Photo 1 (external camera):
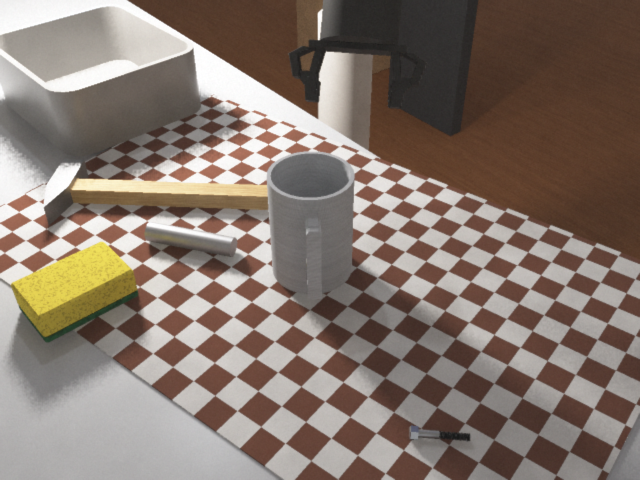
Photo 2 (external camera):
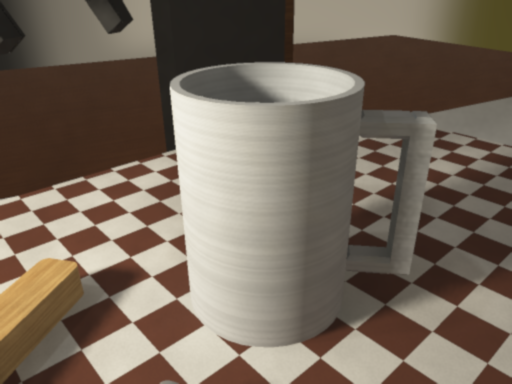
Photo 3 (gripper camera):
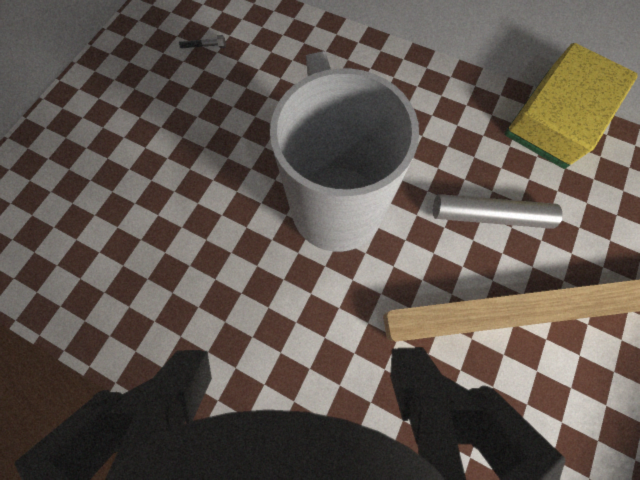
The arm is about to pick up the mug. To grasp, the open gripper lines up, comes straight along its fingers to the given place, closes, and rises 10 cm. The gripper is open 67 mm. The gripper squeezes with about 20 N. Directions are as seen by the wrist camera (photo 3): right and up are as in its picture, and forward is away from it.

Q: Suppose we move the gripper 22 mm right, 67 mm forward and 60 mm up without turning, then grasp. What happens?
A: It slips out as the fingers close.
